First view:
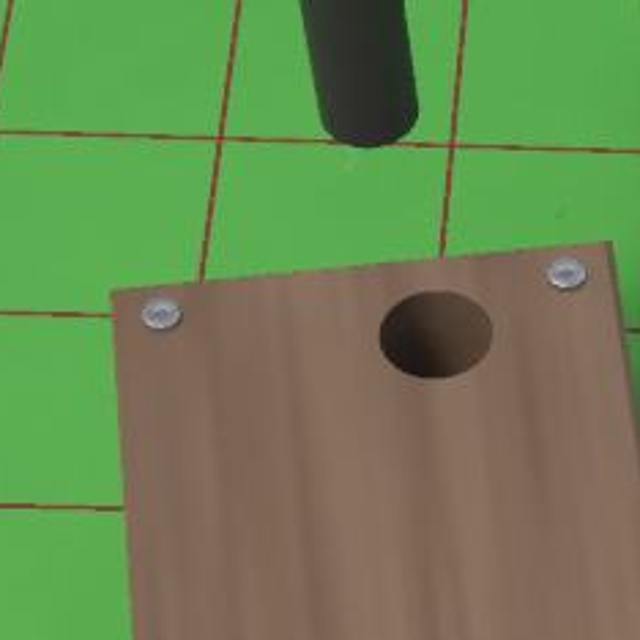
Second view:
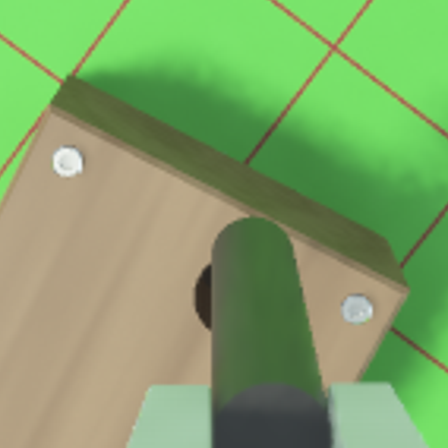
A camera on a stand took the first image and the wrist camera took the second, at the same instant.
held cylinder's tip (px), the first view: [369, 110]
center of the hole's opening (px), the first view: [435, 334]
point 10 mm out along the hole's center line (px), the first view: [426, 272]
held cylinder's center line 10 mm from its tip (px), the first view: [357, 40]
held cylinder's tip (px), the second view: [252, 258]
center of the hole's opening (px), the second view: [238, 297]
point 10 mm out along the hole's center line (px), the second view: [239, 314]
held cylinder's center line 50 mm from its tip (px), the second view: [263, 362]
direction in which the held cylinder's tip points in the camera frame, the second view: [-0.03, -0.26, 0.97]
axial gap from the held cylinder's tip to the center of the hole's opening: 24.1 mm
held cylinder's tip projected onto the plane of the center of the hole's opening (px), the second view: [248, 221]
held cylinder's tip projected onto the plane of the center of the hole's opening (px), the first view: [394, 268]

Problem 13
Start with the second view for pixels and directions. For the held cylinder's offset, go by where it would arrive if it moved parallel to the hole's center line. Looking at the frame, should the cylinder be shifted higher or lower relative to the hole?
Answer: Lower

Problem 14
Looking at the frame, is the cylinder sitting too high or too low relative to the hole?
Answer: Too high

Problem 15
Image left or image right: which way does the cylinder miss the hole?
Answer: Image right

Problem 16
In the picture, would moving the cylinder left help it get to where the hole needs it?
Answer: Yes

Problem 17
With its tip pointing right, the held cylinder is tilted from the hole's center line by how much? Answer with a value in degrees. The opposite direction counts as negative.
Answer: 0
